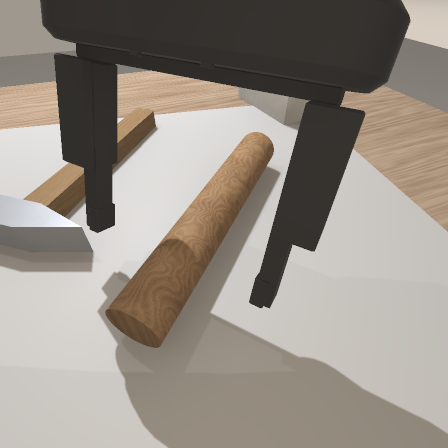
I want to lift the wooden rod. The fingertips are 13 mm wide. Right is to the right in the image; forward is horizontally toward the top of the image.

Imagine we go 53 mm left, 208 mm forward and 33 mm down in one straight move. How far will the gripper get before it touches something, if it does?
About 63 mm
